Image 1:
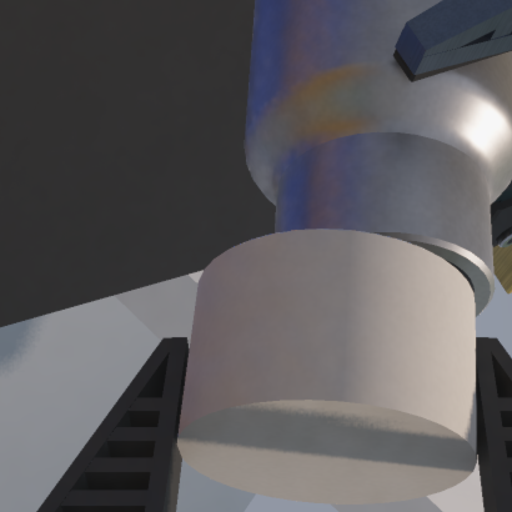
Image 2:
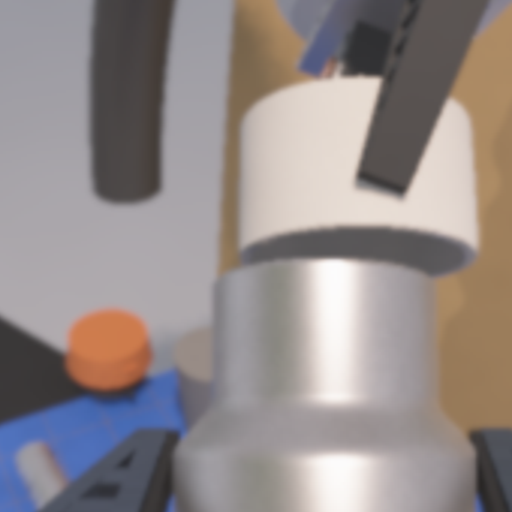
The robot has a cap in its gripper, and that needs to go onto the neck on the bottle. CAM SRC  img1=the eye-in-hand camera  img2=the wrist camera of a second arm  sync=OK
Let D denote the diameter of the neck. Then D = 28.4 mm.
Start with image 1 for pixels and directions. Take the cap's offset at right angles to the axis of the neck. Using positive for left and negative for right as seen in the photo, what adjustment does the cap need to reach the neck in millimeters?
-5.8 mm

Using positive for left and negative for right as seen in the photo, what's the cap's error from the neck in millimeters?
+5.8 mm

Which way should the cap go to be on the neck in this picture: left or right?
right

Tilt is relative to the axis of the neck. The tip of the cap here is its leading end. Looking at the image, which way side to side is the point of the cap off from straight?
Right

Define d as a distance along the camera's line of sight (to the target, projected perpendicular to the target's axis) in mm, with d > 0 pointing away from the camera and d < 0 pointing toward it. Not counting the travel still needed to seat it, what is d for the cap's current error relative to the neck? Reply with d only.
-6.5

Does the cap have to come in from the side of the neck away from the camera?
No
